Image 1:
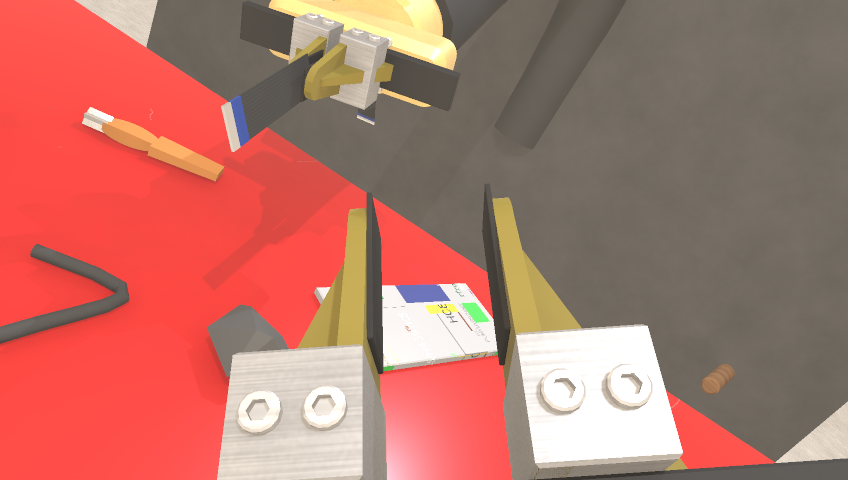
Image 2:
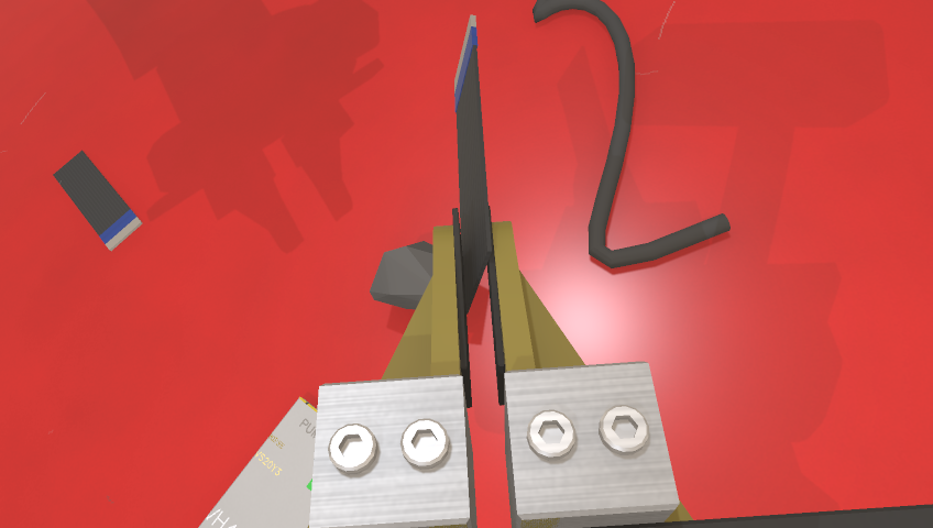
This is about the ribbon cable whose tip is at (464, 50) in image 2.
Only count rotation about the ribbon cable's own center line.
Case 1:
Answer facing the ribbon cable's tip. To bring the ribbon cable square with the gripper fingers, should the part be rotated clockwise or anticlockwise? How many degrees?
clockwise, 15 deg
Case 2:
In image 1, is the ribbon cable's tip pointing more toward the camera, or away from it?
toward
